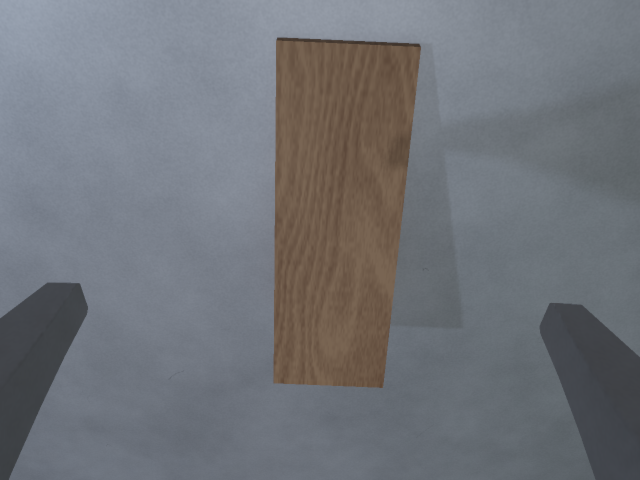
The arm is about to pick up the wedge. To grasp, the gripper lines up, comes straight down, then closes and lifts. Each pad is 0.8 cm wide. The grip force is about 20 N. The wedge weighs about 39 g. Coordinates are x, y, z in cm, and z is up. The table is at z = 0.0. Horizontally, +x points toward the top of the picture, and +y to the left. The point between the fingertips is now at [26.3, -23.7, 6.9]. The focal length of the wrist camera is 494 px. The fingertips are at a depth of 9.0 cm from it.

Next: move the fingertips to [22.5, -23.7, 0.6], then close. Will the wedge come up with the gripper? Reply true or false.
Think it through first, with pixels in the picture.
Open fingertips: [191, 245] and [446, 256]
Their height above the table: 0.6 cm
Way in: clear.
The fingers overlap it by 1.5 cm from their tips.
Width at the pads: 3.6 cm
Once gripped, the pads press on it head-on.
Weight: about 39 g
Center of mass: [334, 262], 0.1 cm horizontally from the middle of where it's gripped
The pads can hold that.
Answer: true

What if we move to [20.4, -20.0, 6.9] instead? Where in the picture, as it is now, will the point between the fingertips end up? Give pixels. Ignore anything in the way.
[169, 469]

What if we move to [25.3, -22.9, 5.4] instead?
[277, 290]

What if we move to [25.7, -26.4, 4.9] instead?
[437, 260]

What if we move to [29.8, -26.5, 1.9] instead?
[446, 28]
